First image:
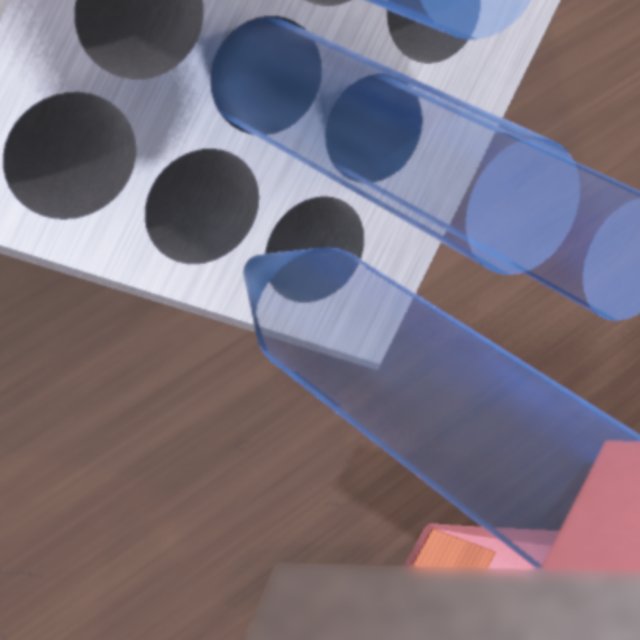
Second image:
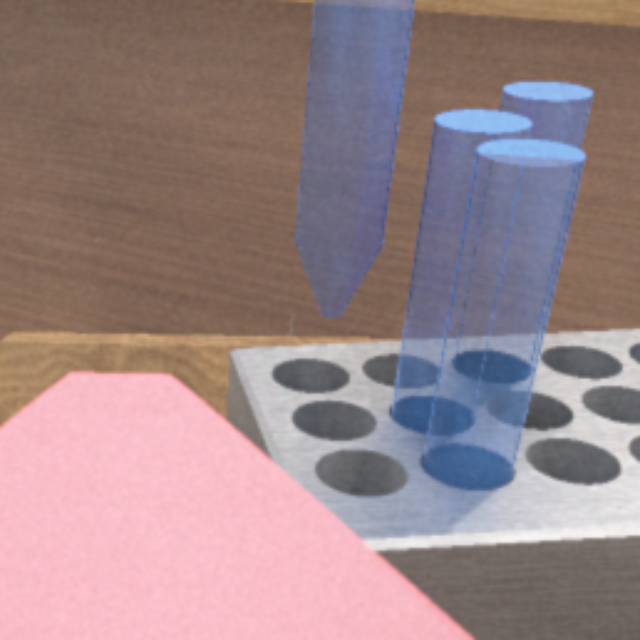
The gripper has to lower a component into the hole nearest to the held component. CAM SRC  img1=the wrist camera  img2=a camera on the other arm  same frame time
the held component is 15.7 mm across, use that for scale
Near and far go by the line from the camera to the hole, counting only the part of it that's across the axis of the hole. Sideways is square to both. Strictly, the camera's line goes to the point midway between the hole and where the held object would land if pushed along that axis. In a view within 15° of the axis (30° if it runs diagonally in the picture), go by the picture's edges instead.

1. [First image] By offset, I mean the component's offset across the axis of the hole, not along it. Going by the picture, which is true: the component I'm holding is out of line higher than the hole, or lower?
lower
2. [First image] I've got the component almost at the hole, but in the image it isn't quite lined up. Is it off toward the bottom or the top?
bottom
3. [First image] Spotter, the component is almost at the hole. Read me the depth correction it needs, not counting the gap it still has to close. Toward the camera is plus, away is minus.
-2.3 mm
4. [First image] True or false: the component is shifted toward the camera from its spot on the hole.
True
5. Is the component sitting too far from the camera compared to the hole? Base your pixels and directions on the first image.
No
